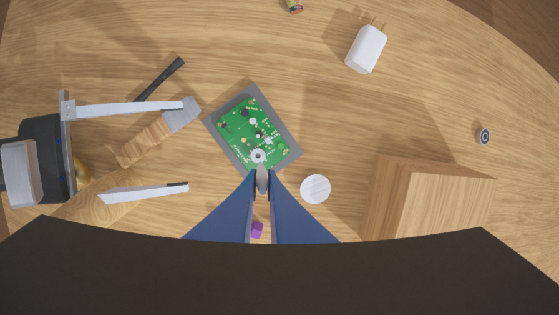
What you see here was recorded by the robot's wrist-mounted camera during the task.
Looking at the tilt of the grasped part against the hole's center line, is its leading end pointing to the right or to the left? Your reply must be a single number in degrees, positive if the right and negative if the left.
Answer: -1.8
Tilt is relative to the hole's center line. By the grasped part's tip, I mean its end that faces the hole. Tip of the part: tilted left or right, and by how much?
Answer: Left by 1.8°
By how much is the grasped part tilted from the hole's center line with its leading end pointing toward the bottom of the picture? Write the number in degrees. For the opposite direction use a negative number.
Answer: +2.1
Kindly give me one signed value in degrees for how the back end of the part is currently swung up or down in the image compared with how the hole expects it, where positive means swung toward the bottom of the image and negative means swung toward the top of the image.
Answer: -2.1°
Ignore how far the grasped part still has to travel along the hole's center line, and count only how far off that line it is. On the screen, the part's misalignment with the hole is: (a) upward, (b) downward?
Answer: (b) downward
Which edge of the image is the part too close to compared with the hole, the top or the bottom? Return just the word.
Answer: bottom
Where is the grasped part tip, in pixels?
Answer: [260, 163]
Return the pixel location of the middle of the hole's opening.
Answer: [257, 155]
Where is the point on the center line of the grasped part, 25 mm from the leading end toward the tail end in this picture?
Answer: [260, 170]
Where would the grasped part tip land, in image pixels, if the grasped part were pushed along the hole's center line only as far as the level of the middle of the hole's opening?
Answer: [260, 159]
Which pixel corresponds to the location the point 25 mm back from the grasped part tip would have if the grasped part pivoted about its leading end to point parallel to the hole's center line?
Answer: [259, 171]
